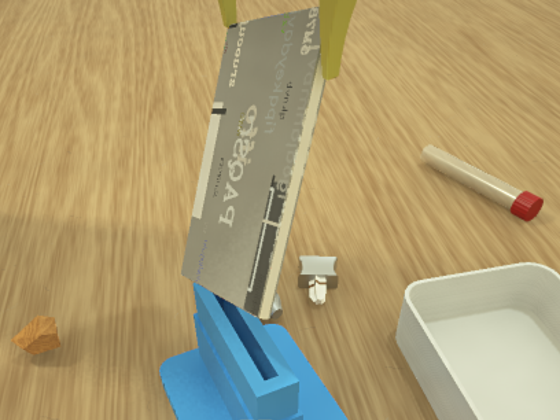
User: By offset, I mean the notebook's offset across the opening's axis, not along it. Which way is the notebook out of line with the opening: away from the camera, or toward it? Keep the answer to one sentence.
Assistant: It is out of line toward the camera.

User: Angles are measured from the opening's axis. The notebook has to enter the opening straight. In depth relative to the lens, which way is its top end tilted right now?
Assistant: Away from the lens

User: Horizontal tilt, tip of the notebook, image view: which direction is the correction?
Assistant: Right

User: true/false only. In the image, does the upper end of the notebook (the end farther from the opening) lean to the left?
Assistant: false

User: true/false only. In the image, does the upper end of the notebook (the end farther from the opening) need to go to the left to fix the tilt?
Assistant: true

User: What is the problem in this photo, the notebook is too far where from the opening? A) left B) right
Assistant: A

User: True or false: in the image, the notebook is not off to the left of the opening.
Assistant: False

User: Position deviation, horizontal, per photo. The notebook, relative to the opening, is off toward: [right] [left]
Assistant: Left
